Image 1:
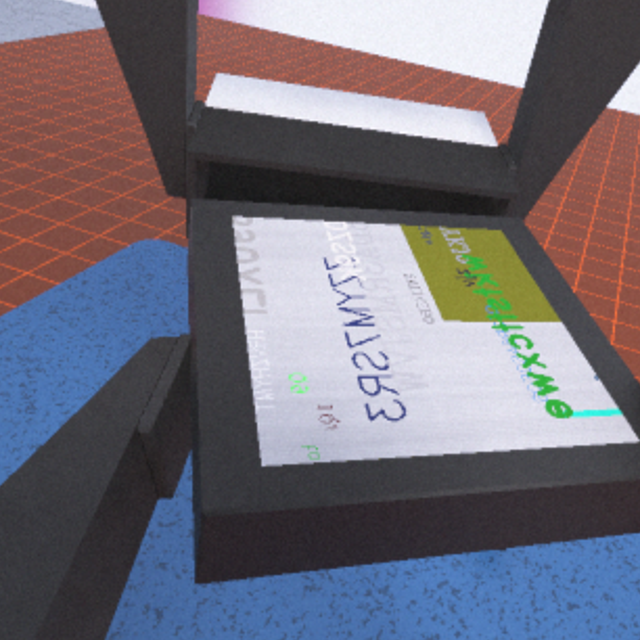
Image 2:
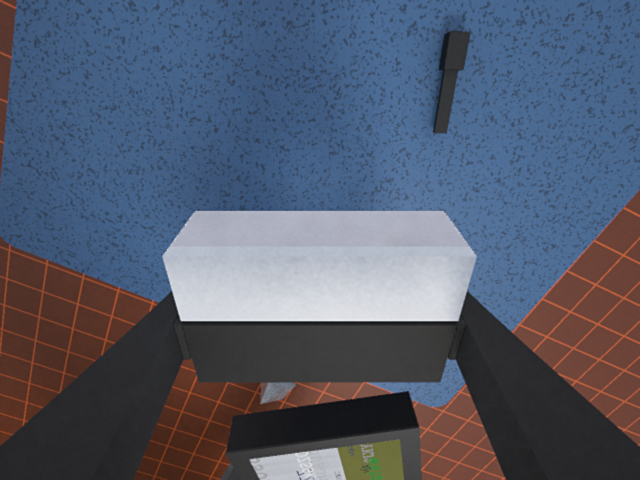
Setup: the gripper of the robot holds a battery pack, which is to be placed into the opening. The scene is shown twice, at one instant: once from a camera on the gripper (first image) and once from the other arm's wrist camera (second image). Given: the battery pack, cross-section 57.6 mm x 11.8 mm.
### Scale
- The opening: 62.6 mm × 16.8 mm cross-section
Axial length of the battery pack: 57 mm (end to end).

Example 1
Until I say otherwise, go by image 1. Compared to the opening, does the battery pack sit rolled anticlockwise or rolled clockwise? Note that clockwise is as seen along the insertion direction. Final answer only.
Clockwise

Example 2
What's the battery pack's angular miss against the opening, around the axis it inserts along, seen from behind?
2 degrees clockwise

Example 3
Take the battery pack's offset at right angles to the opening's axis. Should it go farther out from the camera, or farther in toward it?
Farther out from the camera, 8 mm.

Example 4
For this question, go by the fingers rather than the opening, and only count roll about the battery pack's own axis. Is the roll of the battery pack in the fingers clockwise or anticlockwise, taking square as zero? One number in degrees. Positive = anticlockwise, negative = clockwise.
-15

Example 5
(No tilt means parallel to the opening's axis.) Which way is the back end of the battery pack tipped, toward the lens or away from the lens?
Away from the lens

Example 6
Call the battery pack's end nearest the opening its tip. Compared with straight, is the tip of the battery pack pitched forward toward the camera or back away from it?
The tip is pitched forward toward the camera.

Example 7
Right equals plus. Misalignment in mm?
2 mm

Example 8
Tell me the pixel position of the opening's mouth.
(352, 215)

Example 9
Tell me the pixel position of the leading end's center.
(362, 237)

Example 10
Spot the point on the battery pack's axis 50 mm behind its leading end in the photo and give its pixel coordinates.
(449, 471)

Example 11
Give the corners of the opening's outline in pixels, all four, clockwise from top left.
(195, 159), (509, 199), (489, 265), (193, 232)

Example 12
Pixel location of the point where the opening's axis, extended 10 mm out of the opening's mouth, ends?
(353, 243)

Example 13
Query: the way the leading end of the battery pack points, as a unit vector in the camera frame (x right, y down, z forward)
[-0.25, -0.57, 0.78]

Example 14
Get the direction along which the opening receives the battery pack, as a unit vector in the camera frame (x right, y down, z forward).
[-0.08, -0.57, 0.82]

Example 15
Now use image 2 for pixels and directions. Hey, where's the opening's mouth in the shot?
(319, 353)

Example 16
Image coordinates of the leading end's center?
(319, 420)

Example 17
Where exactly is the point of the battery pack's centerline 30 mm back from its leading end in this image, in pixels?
(334, 469)

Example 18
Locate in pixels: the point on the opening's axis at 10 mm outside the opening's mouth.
(319, 375)

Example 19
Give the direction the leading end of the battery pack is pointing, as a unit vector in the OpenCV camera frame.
[-0.18, -0.85, -0.50]

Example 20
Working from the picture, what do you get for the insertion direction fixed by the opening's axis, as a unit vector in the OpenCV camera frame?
[0.00, -0.86, -0.51]

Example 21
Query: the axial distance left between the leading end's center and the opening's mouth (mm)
20 mm

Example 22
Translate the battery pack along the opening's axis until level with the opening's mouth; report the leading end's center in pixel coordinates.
(319, 377)

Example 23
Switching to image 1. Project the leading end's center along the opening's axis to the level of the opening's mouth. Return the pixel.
(359, 180)
